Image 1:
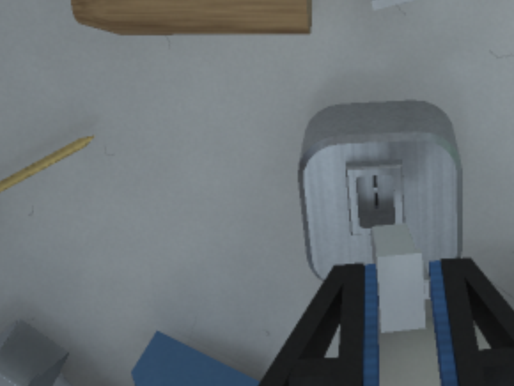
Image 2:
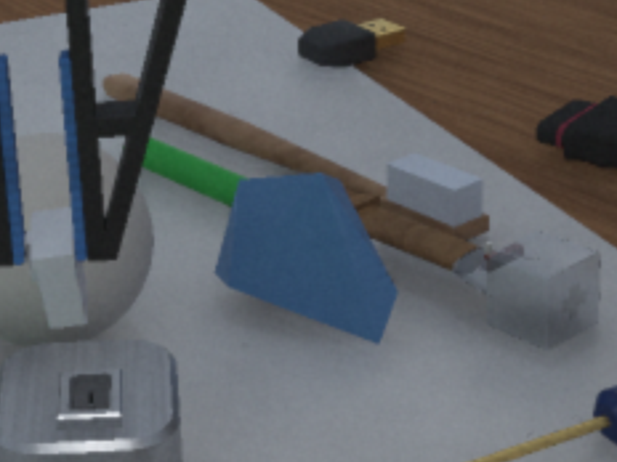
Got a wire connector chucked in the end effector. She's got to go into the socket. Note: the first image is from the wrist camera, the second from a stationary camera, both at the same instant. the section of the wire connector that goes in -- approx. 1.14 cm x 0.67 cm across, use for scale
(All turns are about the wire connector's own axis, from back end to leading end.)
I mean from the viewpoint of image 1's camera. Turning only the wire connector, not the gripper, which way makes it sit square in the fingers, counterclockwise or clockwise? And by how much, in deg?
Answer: 1° clockwise

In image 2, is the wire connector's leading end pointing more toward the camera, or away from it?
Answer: Away
